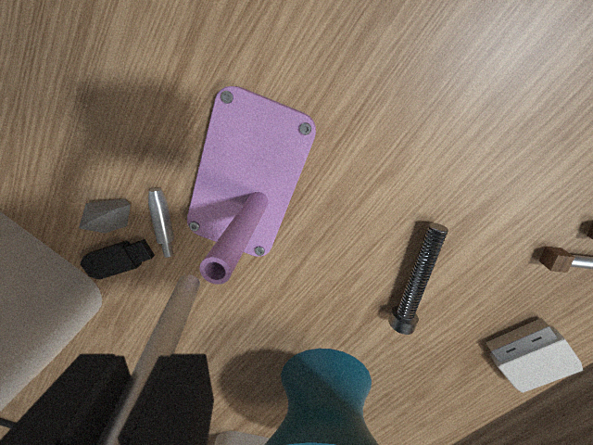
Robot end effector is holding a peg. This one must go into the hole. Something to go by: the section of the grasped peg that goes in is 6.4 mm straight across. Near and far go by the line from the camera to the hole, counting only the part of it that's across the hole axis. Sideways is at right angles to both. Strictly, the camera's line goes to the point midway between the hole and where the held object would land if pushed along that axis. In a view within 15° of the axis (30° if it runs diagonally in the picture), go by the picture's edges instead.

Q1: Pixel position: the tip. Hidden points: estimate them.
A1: [189, 282]
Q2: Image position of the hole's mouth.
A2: [215, 271]
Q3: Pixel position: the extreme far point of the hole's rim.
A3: [210, 278]
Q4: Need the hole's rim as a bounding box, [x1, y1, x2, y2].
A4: [204, 262, 225, 279]
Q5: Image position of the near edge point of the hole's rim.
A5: [220, 264]
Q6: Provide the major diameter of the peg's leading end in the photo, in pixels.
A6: 19 px
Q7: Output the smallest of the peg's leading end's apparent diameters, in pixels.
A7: 14 px
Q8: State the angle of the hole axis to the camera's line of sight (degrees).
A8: 40°
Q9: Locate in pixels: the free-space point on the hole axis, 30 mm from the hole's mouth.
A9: [169, 345]
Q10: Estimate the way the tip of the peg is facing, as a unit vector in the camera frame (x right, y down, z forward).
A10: [-0.05, -0.43, 0.90]
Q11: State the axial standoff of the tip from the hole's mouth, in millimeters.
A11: 7.6 mm
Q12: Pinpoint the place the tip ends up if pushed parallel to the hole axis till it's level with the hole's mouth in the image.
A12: [199, 268]
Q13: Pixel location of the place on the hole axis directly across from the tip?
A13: [206, 285]
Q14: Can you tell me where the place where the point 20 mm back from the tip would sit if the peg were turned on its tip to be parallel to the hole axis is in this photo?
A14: [153, 333]
